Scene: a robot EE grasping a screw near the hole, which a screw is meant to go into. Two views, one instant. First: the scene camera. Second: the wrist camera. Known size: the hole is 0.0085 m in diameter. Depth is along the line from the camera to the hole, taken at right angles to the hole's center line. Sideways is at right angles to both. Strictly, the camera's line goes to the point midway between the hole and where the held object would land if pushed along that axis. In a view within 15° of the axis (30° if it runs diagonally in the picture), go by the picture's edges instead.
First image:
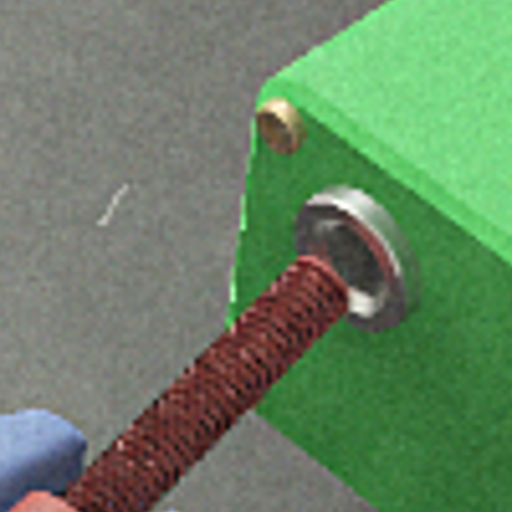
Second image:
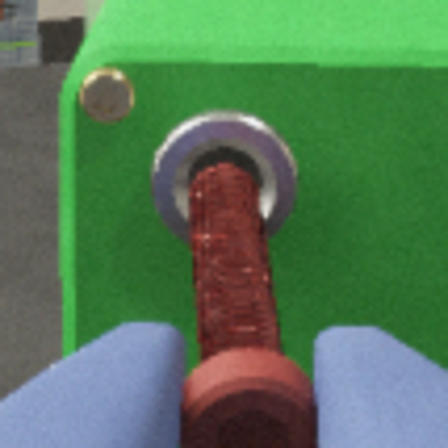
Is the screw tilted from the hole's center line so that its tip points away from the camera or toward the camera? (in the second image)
Toward
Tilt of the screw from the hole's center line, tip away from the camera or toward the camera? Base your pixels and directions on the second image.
Toward
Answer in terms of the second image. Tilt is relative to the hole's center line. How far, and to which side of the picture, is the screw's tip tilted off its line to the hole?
5° to the left
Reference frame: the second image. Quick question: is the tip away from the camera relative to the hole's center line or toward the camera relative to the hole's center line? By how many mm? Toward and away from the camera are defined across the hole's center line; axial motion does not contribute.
Away, 0.1 mm
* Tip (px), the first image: [323, 283]
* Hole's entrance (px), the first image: [347, 267]
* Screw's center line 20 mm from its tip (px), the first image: [202, 404]
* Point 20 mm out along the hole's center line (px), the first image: [217, 355]
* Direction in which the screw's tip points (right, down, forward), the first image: [0.68, -0.58, 0.45]
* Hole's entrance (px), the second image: [224, 187]
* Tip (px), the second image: [223, 196]
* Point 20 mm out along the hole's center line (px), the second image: [220, 239]
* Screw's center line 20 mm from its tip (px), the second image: [233, 288]
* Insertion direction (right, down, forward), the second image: [-0.03, -0.26, 0.97]
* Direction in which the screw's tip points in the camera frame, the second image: [-0.10, -0.45, 0.89]
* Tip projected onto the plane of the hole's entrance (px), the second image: [224, 187]
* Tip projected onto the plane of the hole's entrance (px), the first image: [346, 267]
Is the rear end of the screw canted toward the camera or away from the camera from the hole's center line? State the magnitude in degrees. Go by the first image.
Away, 8 degrees
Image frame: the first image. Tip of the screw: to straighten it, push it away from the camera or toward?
Away
